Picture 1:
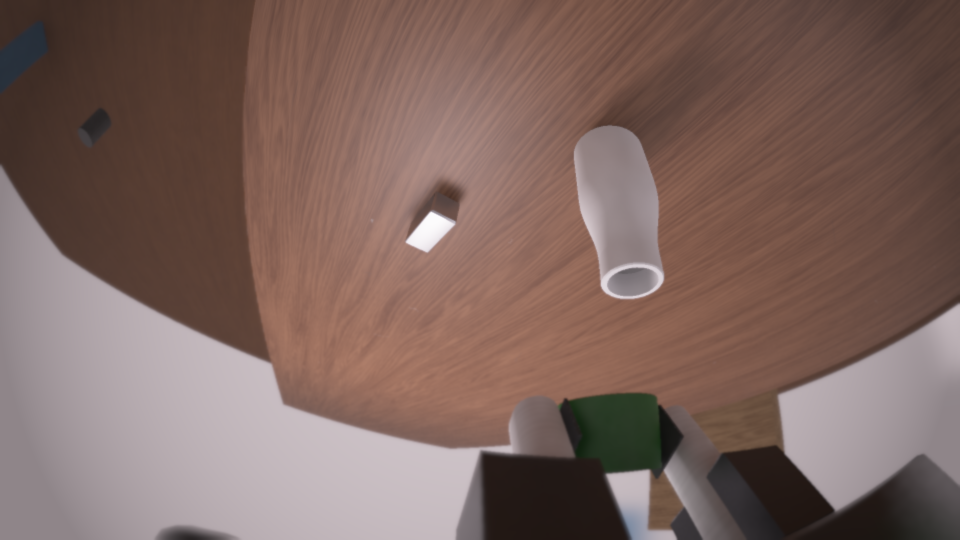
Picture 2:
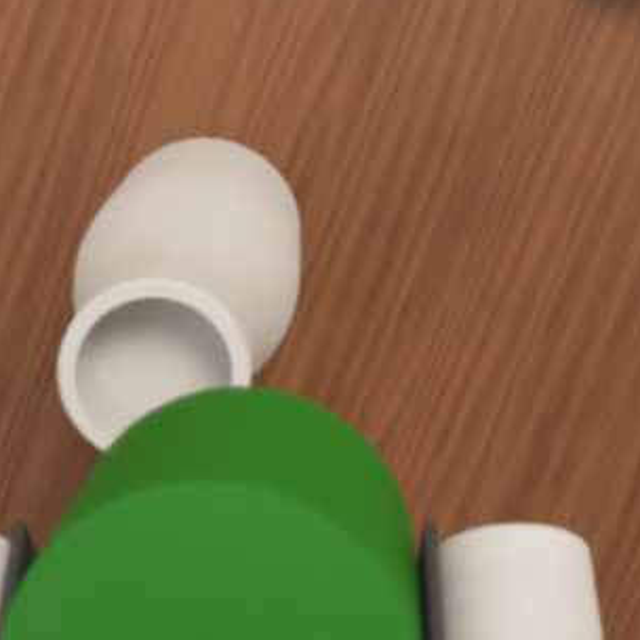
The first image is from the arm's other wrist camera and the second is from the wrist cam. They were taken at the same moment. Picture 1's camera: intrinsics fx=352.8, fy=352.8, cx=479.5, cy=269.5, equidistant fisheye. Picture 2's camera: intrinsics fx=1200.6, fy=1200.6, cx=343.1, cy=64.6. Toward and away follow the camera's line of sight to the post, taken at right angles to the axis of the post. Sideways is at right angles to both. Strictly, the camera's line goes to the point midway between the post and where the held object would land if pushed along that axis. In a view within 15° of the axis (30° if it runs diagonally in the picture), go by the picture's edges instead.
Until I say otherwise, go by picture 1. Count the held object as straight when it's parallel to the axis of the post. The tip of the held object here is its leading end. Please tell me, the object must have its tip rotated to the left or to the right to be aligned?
To the right.
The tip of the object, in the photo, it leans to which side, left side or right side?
left
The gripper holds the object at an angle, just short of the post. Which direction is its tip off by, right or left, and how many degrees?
Left, 2.0 degrees
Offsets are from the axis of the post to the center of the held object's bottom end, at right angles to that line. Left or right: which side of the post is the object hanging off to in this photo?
left
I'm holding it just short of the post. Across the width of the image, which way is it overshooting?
To the left.
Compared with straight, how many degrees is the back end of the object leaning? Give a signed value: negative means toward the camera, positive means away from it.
+3.8°
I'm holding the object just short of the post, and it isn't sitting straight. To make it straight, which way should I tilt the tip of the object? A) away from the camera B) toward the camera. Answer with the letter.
A
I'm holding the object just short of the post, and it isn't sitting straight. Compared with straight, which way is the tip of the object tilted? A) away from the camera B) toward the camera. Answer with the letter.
B
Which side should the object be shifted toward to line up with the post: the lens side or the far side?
the far side
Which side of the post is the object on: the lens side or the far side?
the lens side
